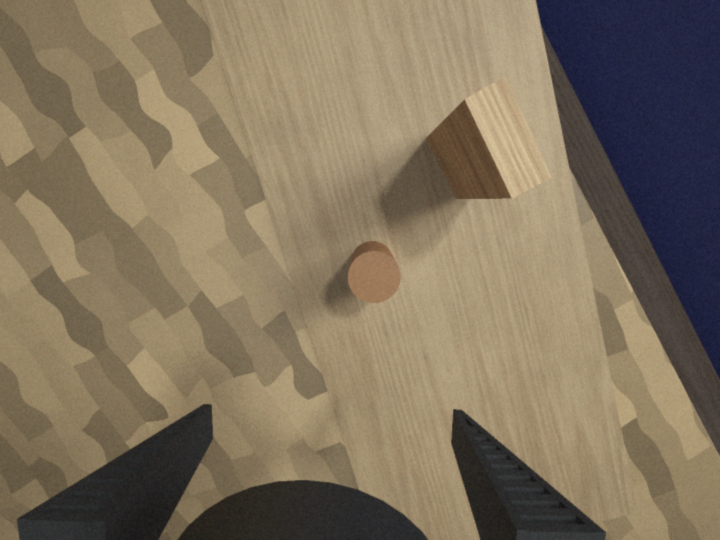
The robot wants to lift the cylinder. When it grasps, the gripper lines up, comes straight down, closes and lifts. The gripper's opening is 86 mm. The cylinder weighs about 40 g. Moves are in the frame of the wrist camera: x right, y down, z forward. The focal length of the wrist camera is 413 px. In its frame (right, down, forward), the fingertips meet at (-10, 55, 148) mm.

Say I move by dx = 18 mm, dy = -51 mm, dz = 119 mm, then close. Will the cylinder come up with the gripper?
Yes

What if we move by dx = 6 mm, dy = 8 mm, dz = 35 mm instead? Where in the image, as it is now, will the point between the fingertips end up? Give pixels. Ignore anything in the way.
(350, 411)

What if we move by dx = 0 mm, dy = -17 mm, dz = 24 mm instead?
(336, 360)

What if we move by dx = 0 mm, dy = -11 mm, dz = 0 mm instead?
(332, 393)

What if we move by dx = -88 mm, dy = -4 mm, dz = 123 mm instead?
(210, 347)

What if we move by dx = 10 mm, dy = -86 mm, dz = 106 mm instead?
(359, 219)

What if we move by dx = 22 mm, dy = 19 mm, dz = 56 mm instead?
(384, 420)

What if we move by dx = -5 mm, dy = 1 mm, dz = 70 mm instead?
(332, 376)

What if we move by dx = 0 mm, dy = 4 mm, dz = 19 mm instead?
(335, 417)
